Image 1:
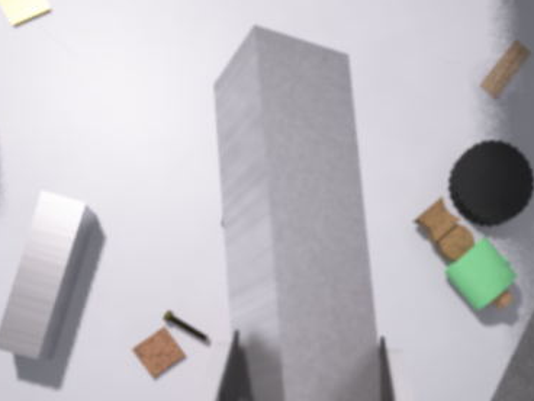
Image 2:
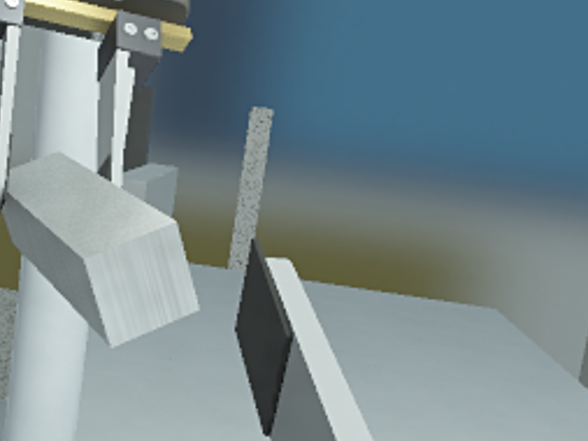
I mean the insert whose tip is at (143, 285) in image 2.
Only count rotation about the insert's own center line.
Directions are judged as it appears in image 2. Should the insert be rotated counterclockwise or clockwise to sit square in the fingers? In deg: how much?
30° clockwise

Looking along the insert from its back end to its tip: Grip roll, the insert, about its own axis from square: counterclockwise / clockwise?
clockwise
